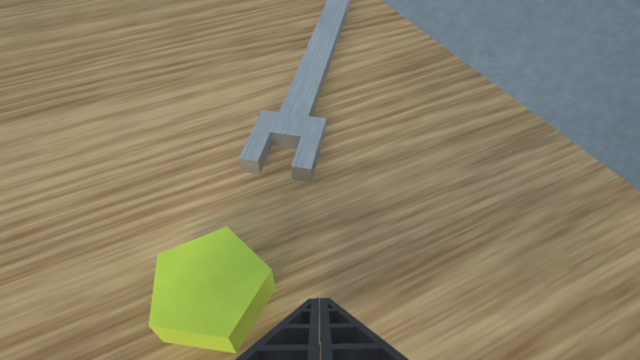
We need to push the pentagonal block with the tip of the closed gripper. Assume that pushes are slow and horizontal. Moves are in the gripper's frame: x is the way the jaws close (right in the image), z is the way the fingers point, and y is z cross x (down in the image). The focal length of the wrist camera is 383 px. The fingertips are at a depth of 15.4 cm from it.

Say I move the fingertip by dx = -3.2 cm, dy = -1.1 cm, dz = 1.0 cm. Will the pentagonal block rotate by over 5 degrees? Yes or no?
Yes

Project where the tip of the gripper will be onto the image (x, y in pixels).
(244, 280)

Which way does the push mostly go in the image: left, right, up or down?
left

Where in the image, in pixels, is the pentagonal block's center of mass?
(212, 289)

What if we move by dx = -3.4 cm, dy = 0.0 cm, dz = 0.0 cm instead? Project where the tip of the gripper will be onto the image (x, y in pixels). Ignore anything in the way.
(234, 314)

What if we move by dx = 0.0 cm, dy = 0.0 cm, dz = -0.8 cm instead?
(319, 321)
